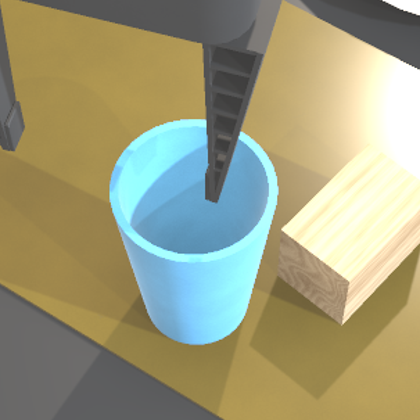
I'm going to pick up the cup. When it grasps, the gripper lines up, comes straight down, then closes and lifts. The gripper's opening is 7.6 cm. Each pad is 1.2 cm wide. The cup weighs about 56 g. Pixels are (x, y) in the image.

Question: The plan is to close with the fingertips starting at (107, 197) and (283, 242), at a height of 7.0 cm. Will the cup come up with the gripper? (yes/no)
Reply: yes
